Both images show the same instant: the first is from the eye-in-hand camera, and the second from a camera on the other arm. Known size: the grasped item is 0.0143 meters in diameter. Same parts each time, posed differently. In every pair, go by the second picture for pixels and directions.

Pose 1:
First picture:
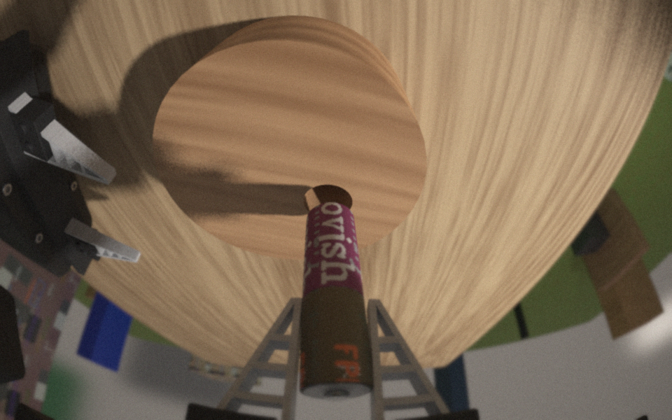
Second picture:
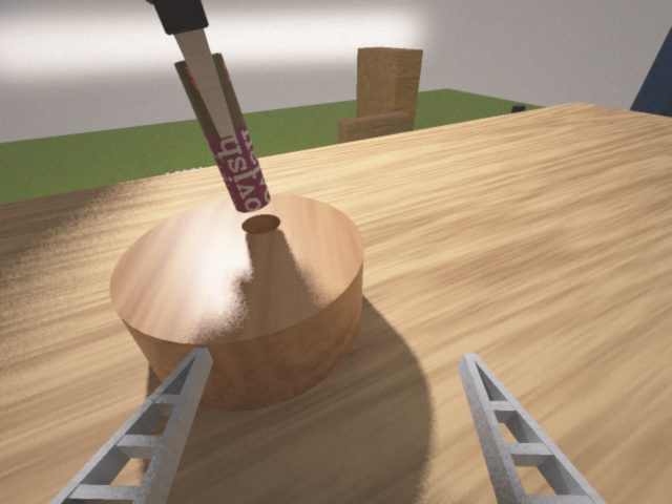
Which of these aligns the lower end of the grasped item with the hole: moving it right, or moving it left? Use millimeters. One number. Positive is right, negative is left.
1.4
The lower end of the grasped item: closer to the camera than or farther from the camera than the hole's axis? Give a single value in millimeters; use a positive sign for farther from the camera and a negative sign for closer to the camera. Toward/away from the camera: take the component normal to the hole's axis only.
0.9
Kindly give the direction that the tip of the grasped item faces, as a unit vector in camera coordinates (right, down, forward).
[0.18, 0.79, 0.59]
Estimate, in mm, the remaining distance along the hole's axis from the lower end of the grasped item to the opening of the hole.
8.6 mm

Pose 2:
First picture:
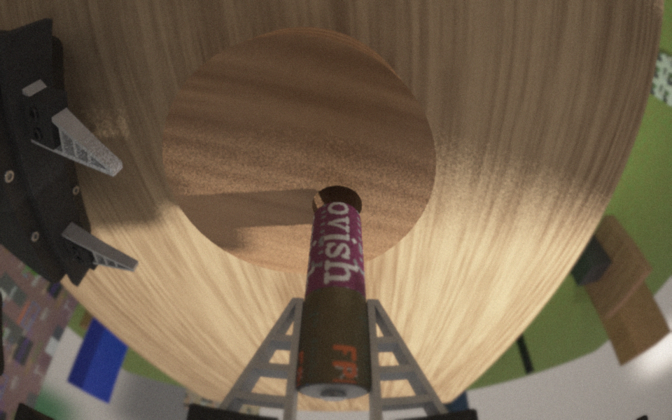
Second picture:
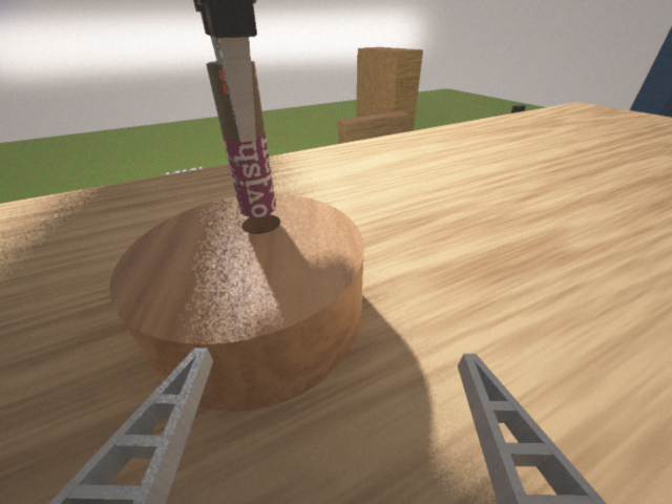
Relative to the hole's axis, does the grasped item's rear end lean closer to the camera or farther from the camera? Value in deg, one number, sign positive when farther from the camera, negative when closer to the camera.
0.0
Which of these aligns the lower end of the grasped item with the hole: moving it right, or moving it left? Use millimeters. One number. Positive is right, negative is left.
0.0
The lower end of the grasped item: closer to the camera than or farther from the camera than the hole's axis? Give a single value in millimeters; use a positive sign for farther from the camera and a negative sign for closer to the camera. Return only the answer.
0.0
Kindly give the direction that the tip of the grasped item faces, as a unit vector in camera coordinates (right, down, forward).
[0.02, 0.81, 0.59]
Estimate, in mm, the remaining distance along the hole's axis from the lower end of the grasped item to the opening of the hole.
6.6 mm

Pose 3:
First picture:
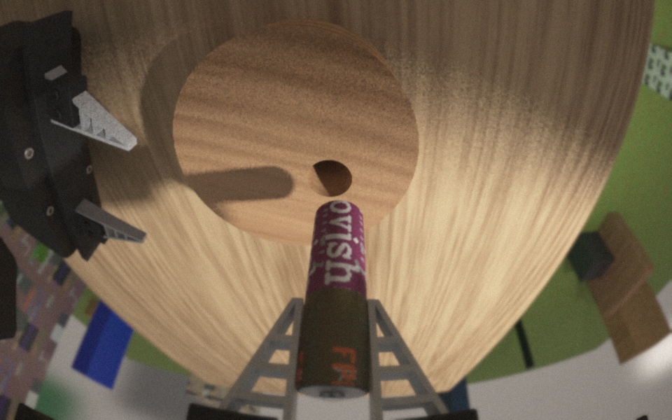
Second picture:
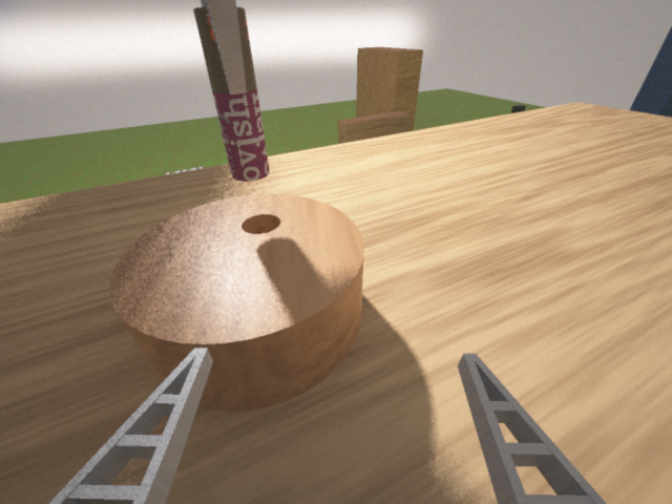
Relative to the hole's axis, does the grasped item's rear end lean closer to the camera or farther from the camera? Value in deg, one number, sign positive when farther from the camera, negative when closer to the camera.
0.4
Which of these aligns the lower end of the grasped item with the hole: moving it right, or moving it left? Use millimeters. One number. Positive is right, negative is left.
0.3
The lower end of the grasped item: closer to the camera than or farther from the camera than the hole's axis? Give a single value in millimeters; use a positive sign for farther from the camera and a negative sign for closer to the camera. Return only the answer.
3.9
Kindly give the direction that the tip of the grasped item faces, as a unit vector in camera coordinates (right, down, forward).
[0.02, 0.81, 0.59]
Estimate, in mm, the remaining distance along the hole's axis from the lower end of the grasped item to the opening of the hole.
19.5 mm

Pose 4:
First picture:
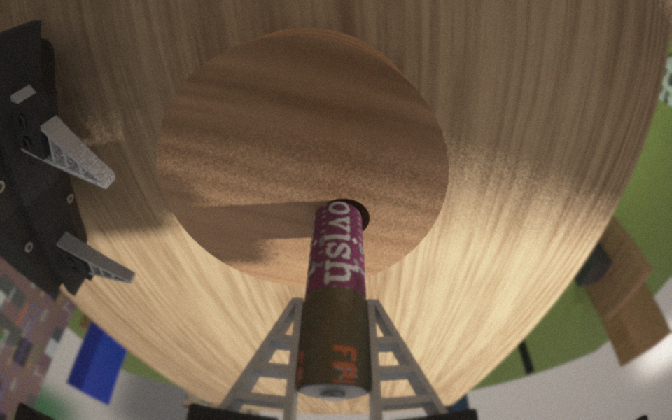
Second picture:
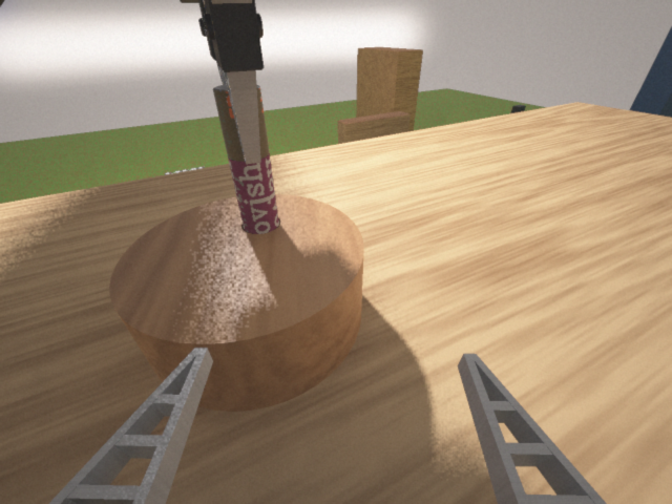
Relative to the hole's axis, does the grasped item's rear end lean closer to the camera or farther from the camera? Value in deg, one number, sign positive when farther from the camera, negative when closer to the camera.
-0.3
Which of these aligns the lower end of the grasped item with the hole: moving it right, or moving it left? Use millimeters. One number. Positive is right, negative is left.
0.0
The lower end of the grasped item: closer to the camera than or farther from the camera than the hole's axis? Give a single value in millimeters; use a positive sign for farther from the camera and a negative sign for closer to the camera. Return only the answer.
-1.7
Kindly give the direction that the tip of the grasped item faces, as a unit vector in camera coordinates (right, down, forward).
[0.01, 0.80, 0.59]
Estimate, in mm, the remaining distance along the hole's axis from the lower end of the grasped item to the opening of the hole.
0.2 mm

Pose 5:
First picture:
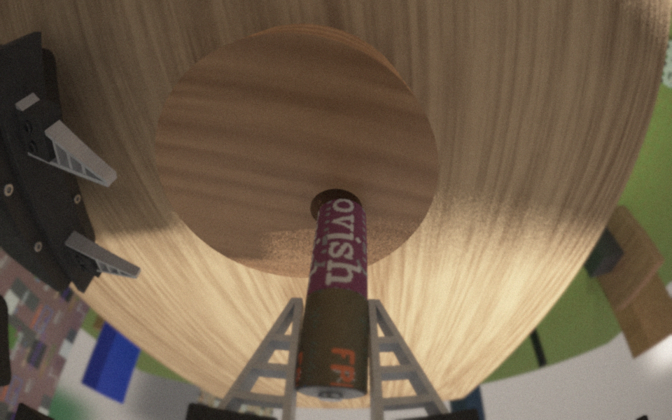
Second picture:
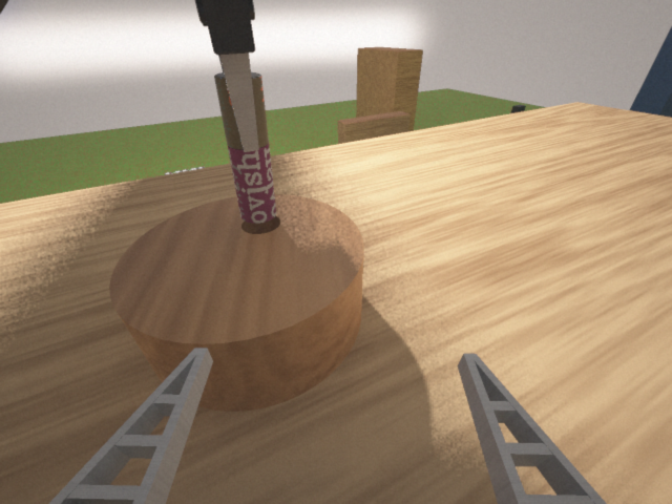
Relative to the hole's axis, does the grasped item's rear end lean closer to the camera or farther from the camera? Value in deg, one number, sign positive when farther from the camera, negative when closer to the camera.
-1.4
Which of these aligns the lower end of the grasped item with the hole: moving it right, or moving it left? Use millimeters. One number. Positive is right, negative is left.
0.3
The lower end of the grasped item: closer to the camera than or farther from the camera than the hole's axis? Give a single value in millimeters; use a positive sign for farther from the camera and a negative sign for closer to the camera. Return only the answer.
1.8
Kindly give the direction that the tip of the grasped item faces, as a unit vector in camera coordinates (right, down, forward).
[-0.02, 0.80, 0.60]
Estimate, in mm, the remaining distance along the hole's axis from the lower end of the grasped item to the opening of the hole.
3.2 mm
